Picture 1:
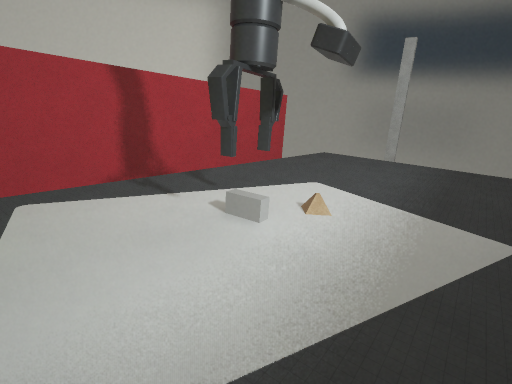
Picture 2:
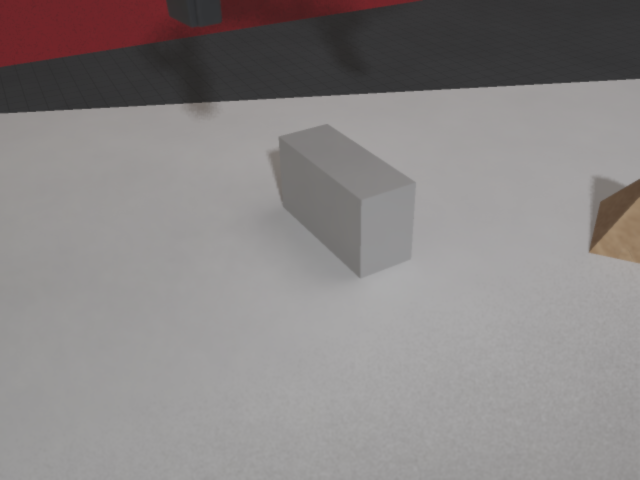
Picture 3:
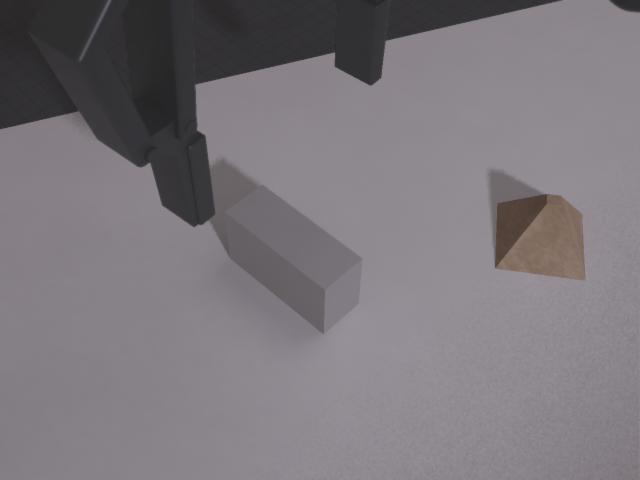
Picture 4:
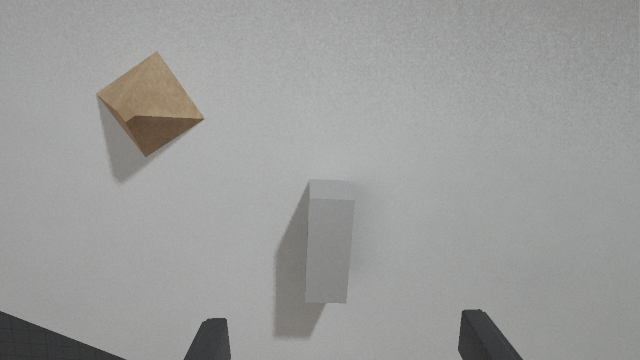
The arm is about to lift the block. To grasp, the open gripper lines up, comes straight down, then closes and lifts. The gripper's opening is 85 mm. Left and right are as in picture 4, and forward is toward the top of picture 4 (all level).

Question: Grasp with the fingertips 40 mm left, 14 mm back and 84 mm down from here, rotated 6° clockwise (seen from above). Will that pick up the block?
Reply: No
